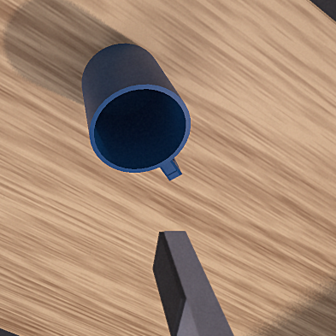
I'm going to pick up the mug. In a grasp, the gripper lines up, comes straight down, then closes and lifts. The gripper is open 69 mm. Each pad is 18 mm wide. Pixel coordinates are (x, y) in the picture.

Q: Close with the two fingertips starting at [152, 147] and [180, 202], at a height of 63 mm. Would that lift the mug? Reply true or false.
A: false
